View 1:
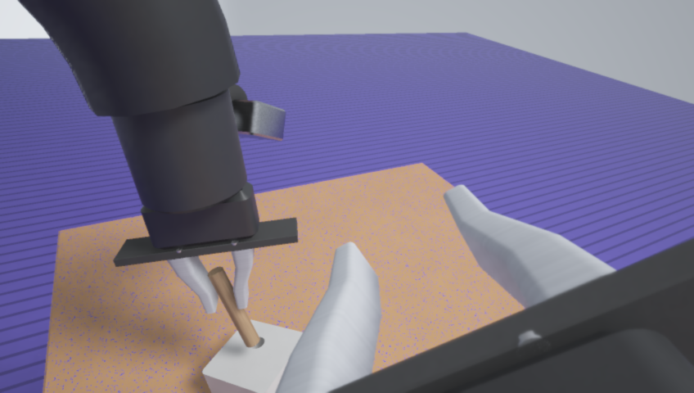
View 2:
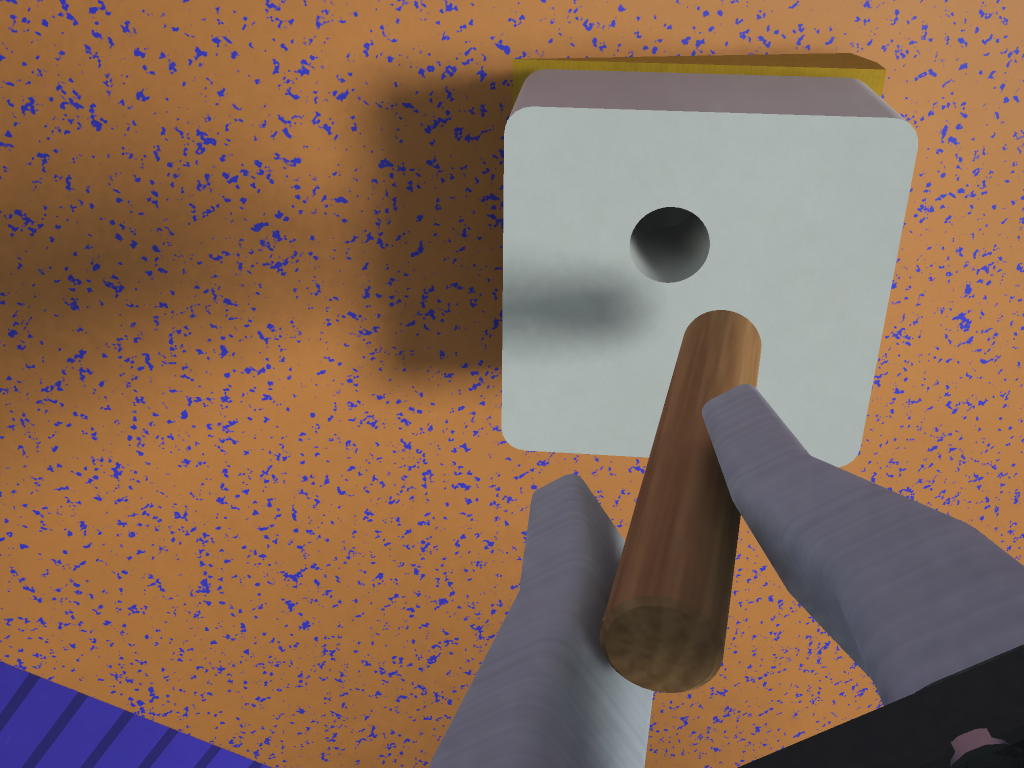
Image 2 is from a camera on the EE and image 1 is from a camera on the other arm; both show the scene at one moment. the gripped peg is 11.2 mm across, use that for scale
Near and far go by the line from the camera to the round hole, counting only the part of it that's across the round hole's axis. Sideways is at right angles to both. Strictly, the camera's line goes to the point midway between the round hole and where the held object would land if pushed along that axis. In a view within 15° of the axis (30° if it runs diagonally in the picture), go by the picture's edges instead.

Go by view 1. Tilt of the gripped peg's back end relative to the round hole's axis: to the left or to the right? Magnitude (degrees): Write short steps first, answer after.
Tip at x=253, y=342
50 mm back along its center line: x=224, y=289
If it were straight, that would be at x=234, y=289
The difference has a component of 9.2 px to the left
At about 1.52 px/mm, that's 9.2 / 1.52 = 6.1 mm
Its back end leans asin(6.1 / 50) = 7° that way, so its tip points to the right
=> 7° left
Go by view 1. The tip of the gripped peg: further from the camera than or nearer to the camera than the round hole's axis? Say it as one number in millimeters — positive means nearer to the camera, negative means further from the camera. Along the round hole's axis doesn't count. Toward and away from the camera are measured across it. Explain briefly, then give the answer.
View 1: tip at x=253, y=342, round hole at x=257, y=342
View 2: tip at x=721, y=343, round hole at x=669, y=245
Let g be the gap along the axis, d the offset away from view 1's camera, and s the offset to the right in view 1
s ≈ -2.7 mm
In view 1 it looks 1.5 mm out along the axis: 0.75 g + 0.66 d = 1.5
In view 2 it looks 15.1 mm out along the axis: 0.33 g - 0.74 d - 0.58 s = 15.1
Solving: g = 13.0 mm, d = -12.5 mm
=> 12.5
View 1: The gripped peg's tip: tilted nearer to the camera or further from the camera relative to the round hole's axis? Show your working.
Tip at x=253, y=342
50 mm back along its center line: x=224, y=289
If it were straight, that would be at x=234, y=289
The difference has a component of 4.8 px further from the camera
At about 0.8 px/mm, that's 4.8 / 0.8 = 6.0 mm
Its back end leans asin(6.0 / 50) = 7° that way, so its tip points nearer to the camera
=> nearer
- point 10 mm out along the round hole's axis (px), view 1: x=253, y=333
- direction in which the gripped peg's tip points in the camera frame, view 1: [0.31, 0.88, 0.37]
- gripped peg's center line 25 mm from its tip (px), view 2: x=704, y=427
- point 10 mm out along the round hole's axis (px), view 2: x=672, y=268
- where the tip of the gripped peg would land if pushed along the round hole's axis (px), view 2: x=714, y=309
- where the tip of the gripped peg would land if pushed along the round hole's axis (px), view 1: x=257, y=354
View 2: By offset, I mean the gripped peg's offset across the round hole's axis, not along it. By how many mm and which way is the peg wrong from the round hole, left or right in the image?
5.0 mm right
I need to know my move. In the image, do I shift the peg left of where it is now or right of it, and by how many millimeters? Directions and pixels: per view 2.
Left of it, 5.0 mm
